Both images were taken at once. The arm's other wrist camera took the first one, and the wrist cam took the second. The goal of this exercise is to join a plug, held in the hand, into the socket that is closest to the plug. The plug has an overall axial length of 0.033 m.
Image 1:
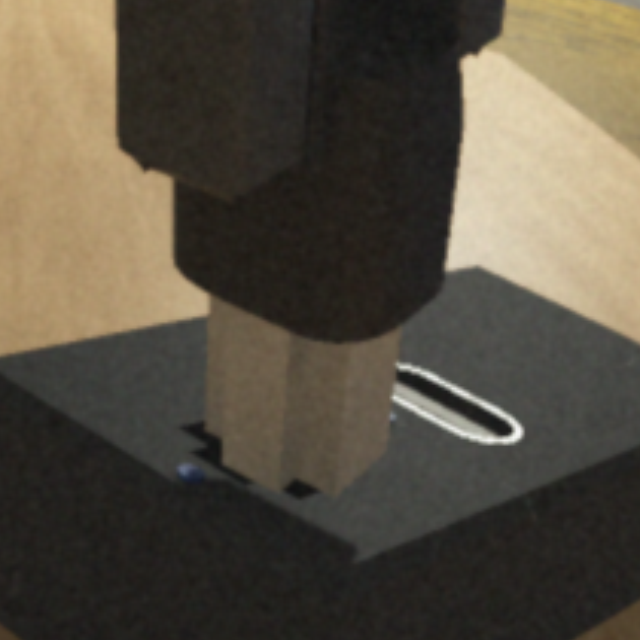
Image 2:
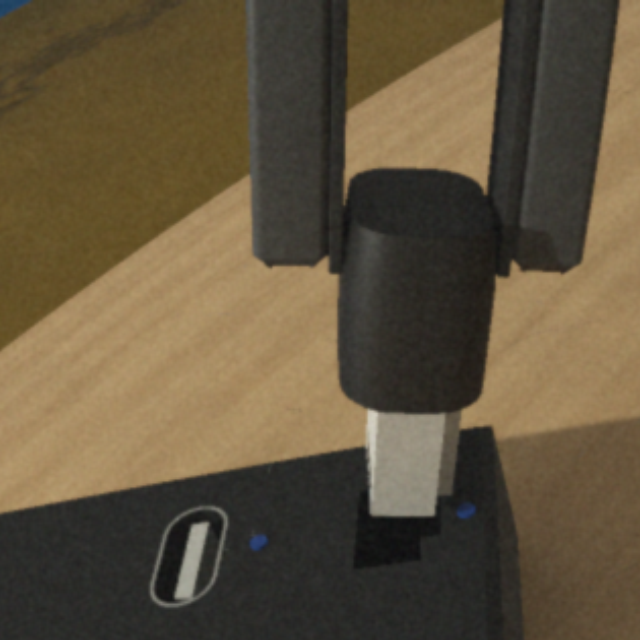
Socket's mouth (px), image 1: (267,453)
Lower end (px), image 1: (295,443)
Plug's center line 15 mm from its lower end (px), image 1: (308,271)
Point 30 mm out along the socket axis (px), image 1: (361,70)
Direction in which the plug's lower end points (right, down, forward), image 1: [0.00, 0.72, 0.69]
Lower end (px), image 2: (398,481)
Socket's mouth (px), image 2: (388,523)
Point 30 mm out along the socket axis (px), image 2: (306,293)
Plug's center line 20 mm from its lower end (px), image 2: (410,324)
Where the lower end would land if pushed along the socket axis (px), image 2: (404,500)
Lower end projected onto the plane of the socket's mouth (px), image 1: (286,477)
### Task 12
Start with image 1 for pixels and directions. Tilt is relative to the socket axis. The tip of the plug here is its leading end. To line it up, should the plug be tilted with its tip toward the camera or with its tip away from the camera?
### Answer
Tilt it 16° with its tip toward the camera.
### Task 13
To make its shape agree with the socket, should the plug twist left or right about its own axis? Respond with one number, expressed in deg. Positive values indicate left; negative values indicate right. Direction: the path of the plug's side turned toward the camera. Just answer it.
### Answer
6
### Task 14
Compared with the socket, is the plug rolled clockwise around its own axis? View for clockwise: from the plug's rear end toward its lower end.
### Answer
No
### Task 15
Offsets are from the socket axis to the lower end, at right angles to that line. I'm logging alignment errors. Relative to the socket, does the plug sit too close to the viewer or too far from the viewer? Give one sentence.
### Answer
It sits too close to the viewer.
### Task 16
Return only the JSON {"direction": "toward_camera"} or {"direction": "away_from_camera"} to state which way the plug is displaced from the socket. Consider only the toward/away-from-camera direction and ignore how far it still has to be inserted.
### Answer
{"direction": "toward_camera"}
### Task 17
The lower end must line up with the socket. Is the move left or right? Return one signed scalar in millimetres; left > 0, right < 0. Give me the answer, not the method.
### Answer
2
